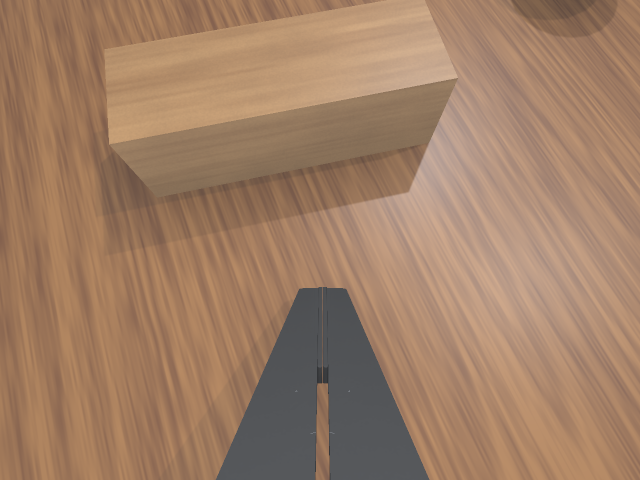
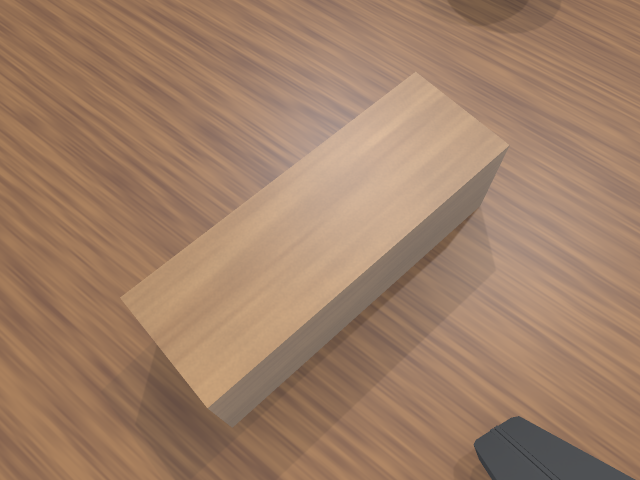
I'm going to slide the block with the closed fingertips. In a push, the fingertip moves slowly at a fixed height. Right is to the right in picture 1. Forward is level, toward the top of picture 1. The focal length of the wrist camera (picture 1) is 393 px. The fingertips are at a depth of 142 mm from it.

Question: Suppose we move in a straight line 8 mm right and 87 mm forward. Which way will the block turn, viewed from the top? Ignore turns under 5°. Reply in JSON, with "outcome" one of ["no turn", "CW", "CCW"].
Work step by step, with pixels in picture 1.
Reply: The push goes from [322, 293] to [341, 96].
In picture 1, it goes mostly up.
The center of mass is at [283, 100]. Projected to the push's height, it's at [285, 119].
The push's line passes right of the center of mass.
Pushing up, right of the center of mass, turns it counterclockwise.
Answer: {"outcome": "CCW"}
